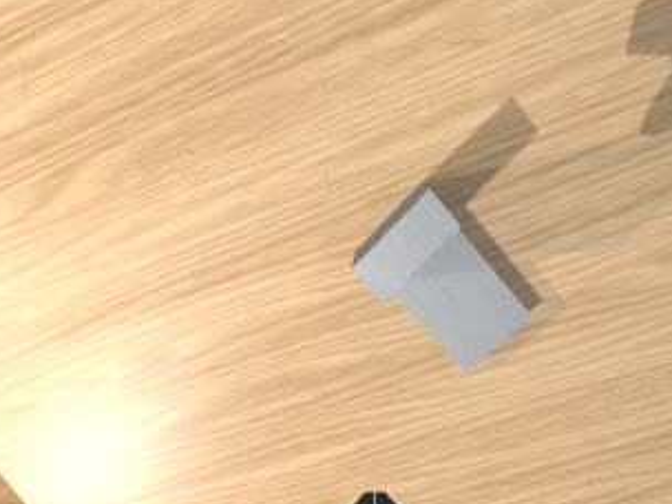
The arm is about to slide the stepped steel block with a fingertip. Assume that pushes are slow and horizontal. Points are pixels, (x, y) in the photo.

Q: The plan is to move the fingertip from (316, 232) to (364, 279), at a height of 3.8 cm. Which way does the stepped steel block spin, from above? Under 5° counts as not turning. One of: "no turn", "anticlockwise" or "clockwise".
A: anticlockwise
